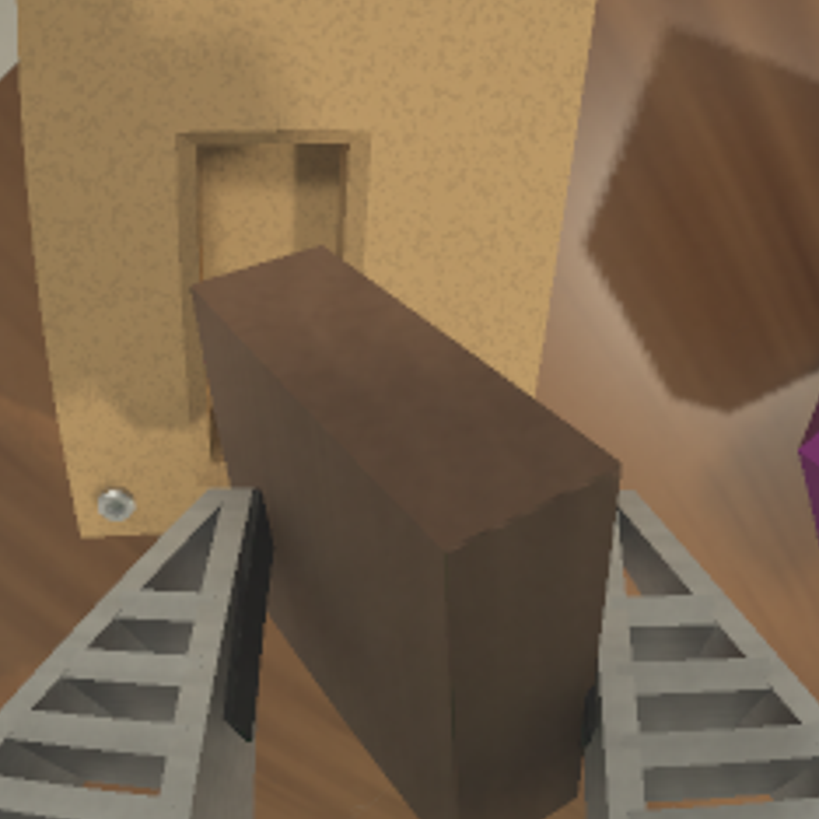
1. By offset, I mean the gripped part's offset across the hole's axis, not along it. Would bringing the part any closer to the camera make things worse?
No
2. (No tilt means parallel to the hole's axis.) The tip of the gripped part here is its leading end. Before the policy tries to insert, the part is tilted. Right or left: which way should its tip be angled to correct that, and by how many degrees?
Right, 21.5 degrees
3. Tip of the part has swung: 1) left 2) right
1
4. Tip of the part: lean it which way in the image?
Right
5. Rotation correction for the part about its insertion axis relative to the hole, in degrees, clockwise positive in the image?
+6.8
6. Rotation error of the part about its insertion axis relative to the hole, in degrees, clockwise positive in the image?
-6.8
